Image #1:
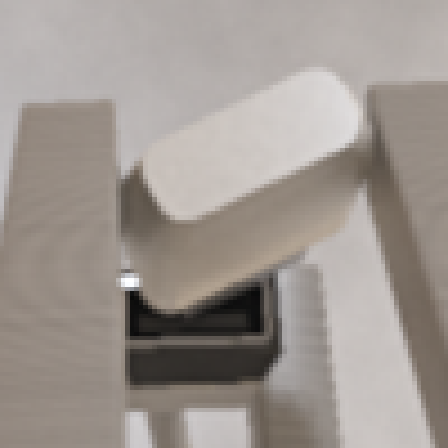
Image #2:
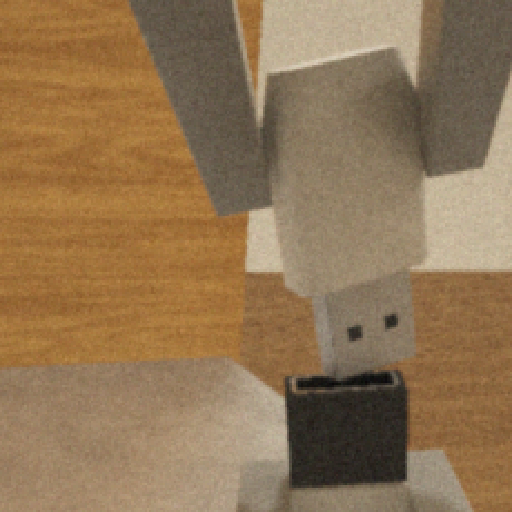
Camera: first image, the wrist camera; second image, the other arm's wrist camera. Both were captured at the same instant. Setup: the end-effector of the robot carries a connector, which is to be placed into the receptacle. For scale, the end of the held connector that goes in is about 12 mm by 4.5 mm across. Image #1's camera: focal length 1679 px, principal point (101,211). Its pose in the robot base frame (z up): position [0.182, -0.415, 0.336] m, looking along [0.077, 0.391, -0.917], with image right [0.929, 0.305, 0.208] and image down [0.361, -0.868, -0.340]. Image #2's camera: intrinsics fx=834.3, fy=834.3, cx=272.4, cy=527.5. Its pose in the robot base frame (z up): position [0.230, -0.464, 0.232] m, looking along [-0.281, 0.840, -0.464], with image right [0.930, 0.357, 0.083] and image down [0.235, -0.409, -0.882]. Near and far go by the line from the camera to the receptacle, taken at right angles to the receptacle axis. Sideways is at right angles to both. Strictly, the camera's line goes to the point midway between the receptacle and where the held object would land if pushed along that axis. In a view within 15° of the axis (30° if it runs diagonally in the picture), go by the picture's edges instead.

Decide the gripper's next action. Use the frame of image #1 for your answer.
Tilt the connector's rear end 4° right and 5° away from the camera, pivoting on its tip. Turn it 23° clockwise, as seen from its rear end. Shift the connector 0.0015 m left and 0.0050 m toward the camera. Then slide it straight in.

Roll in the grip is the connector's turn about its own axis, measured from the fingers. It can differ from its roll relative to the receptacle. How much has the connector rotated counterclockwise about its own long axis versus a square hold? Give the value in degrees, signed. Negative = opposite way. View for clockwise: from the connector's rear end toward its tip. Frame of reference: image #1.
23
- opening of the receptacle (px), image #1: (193,310)
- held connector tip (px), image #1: (233,266)
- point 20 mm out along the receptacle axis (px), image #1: (223,244)
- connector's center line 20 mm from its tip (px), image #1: (242,206)
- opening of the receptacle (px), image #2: (344,381)
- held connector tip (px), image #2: (369,364)
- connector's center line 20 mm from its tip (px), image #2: (350,208)
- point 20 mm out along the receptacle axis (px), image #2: (339,219)
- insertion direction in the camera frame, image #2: [0.07, 0.87, 0.50]
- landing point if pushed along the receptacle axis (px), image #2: (369,370)
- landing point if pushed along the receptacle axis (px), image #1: (232,268)
